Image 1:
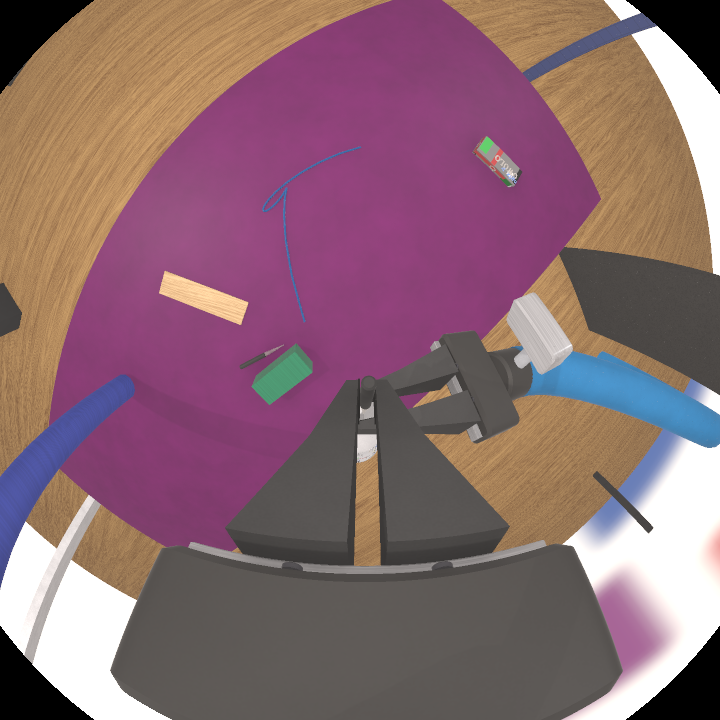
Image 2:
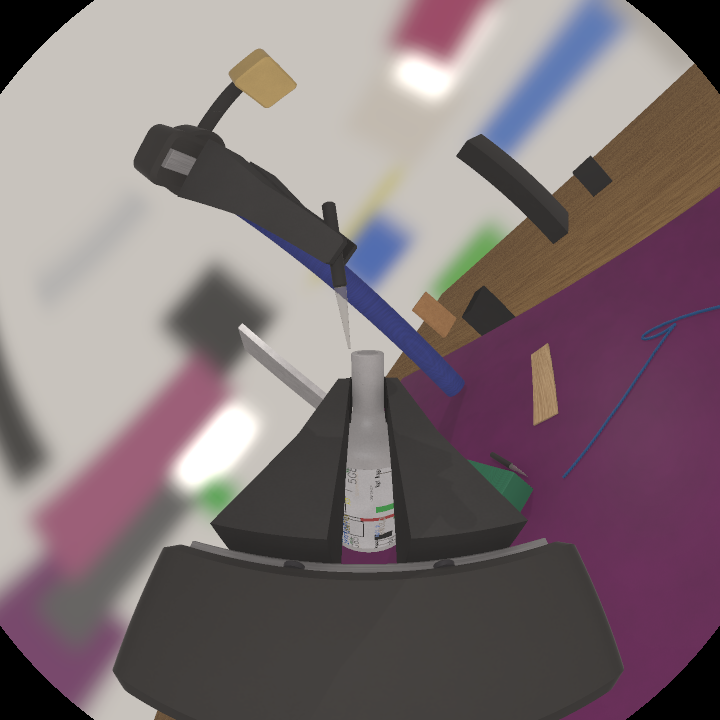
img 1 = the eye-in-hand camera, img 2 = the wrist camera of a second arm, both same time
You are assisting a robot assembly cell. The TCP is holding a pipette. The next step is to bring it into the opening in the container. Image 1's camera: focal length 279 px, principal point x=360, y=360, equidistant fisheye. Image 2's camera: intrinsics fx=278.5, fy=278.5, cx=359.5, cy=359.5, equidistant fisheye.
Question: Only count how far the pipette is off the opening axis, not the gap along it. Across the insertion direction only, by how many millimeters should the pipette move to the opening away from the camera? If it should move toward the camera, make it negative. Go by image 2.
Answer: +5.2 mm
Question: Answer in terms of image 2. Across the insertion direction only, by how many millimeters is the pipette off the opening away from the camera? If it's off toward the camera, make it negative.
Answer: -5.2 mm
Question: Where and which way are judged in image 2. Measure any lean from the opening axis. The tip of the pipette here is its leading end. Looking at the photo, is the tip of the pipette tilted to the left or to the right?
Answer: To the right.
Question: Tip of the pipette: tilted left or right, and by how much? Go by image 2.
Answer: Right by 7°
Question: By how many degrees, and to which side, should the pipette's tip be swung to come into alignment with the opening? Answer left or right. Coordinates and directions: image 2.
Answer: 7 degrees, left
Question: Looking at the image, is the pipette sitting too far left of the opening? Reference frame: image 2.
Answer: Yes
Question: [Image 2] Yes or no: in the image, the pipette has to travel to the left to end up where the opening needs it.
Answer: No
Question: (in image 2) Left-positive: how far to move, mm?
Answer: -9.0 mm
